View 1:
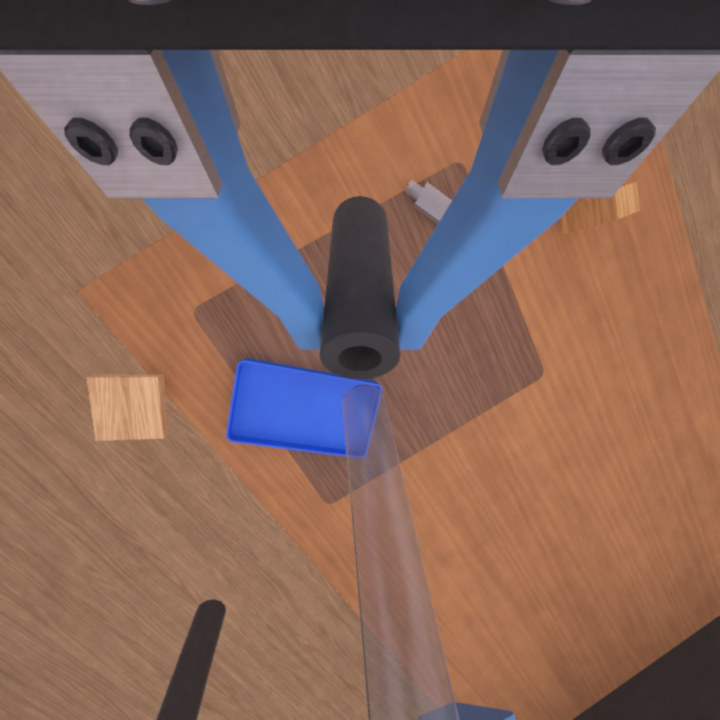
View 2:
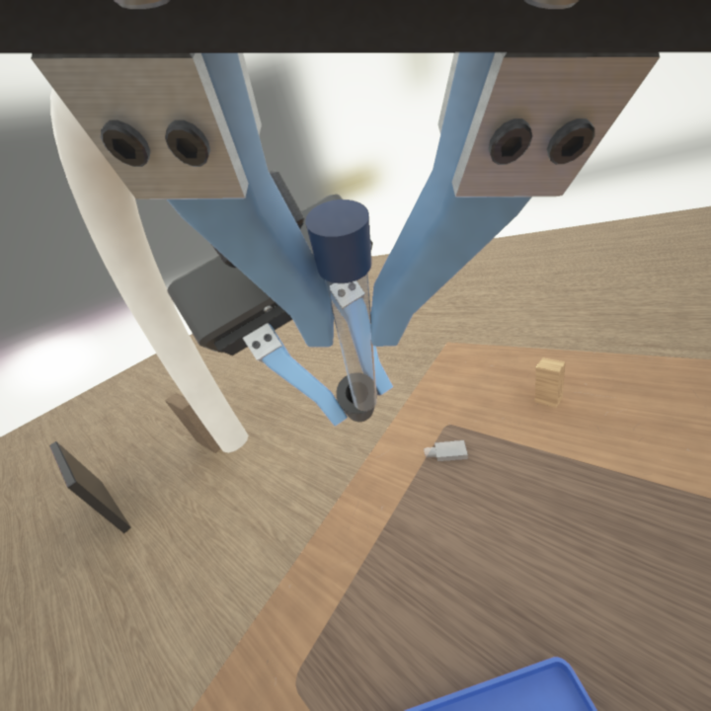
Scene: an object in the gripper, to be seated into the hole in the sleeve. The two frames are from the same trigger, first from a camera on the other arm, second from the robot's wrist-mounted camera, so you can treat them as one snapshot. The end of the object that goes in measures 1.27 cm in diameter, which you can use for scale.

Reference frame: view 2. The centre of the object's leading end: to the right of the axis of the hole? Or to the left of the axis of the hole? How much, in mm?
Right, 5.0 mm
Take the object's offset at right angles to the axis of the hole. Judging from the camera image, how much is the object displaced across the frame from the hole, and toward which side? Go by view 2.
5.0 mm toward the right
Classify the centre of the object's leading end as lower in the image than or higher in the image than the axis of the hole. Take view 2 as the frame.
Lower
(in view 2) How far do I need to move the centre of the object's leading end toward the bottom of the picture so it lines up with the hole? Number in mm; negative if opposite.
-5.9
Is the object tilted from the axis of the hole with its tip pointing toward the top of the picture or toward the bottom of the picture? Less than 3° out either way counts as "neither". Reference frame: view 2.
Down
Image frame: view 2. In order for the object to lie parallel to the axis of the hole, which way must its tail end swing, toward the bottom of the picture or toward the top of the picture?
Down
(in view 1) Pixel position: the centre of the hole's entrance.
[360, 359]
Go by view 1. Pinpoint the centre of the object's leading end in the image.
[362, 398]
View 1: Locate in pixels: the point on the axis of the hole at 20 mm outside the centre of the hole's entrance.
[360, 422]
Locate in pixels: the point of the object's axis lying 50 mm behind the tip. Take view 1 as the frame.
[396, 610]
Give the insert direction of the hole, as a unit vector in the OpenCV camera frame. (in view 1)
[0.00, -0.82, 0.57]
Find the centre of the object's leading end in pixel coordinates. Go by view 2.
[365, 400]
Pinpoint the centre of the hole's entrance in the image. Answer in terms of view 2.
[356, 392]
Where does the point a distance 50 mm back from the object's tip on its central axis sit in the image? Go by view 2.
[357, 349]
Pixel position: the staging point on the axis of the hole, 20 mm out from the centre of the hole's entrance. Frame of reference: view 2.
[355, 386]
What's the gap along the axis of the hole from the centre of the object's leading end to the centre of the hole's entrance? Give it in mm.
9.0 mm
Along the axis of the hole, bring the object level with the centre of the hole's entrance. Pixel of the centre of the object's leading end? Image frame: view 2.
[365, 403]
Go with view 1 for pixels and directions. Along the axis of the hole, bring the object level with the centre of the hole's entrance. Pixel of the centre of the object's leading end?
[362, 372]
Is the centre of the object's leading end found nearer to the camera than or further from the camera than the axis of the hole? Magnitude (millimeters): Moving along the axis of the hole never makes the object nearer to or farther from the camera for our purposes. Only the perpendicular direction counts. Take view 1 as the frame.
Further, 7.7 mm
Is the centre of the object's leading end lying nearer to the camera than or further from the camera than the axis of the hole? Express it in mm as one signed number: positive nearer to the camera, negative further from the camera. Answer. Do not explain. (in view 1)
-7.7
